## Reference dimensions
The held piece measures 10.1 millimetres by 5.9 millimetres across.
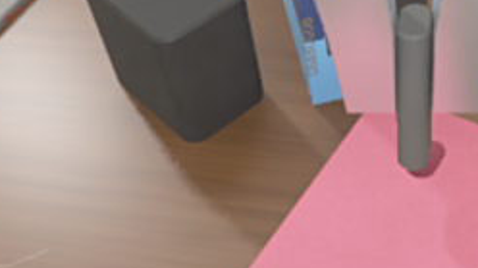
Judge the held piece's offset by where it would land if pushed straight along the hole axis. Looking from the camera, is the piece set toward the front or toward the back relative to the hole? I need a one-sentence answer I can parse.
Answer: It is set toward the front.
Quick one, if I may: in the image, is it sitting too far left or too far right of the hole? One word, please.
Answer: left
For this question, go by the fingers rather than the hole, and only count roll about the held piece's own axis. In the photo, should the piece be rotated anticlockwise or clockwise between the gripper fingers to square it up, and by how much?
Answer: It should be rotated 7° anticlockwise between the fingers.
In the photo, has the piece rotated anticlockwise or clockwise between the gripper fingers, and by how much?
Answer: It has rotated 7° clockwise between the fingers.
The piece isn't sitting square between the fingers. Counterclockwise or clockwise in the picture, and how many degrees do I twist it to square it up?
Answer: Counterclockwise, 7°
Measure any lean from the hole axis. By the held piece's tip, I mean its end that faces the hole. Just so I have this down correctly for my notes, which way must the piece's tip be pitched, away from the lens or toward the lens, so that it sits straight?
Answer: Away
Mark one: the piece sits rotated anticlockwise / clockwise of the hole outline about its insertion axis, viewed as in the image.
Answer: anticlockwise
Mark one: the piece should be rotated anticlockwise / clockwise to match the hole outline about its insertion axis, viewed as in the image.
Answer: clockwise
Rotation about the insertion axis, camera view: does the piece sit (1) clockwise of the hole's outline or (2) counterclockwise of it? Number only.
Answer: 2
